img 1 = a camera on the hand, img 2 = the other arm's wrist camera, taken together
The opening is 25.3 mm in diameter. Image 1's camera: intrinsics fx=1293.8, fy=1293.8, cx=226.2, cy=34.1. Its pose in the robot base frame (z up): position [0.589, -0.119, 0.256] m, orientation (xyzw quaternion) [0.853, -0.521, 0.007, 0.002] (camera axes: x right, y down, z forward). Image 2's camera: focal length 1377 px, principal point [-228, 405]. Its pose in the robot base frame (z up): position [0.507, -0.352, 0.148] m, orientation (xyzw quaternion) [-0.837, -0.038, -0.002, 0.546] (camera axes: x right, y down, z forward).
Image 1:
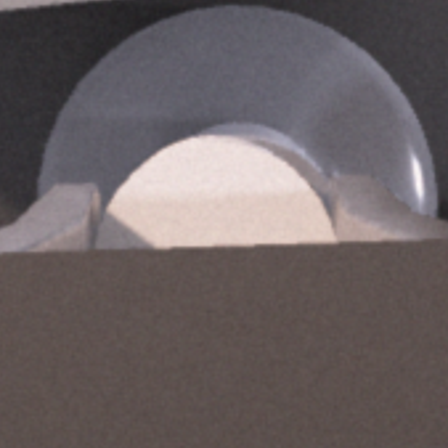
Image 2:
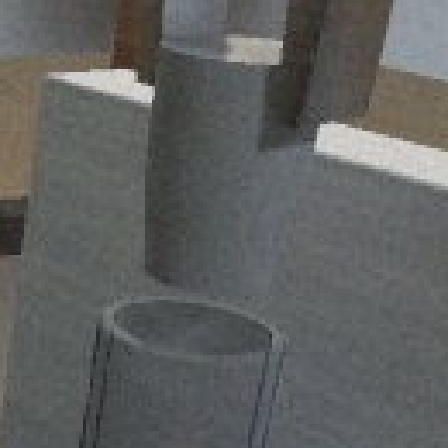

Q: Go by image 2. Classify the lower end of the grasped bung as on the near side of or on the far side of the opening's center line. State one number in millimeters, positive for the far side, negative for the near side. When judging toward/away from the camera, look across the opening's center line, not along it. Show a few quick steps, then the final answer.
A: Leading end at [205, 275], opening at [192, 326]
Gap along the axis ≈ 6.8 mm
Pushed straight in, it lands at [198, 314]
Its miss has a component of 12.9 px to the far side
Scale that way ≈ 1.94 px/mm
Offset = 12.9 / 1.94 = 6.6 mm
Final answer: 6.6
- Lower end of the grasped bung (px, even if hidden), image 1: [213, 216]
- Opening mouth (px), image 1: [244, 245]
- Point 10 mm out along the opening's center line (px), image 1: [247, 257]
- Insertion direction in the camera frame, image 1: [-0.01, 0.01, 1.00]
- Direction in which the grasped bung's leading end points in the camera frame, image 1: [-0.02, 0.00, 1.00]
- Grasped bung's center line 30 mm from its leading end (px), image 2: [238, 93]
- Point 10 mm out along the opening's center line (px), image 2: [202, 268]
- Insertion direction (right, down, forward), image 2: [-0.05, 0.91, 0.40]
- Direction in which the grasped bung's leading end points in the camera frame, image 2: [-0.04, 0.91, 0.41]
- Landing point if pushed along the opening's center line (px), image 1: [213, 209]
